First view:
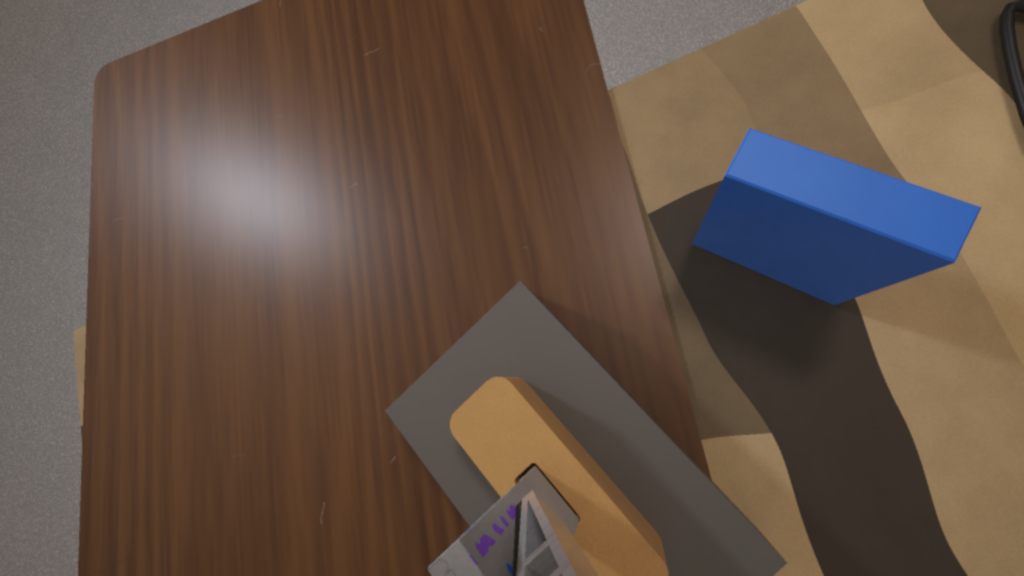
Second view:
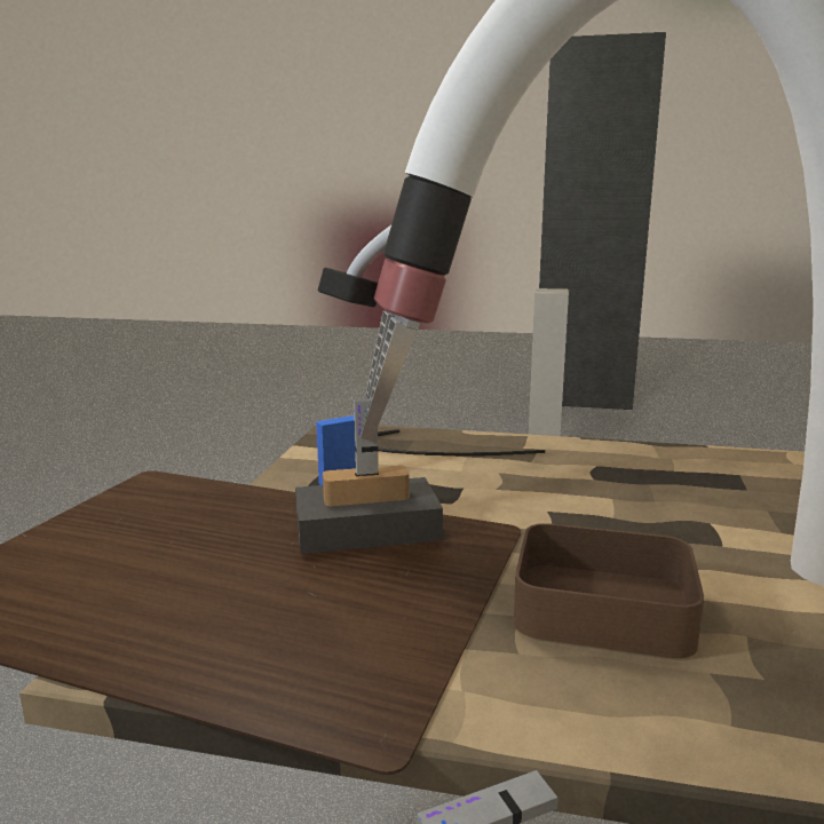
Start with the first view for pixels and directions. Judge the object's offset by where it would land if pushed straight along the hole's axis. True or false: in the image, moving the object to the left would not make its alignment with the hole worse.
True
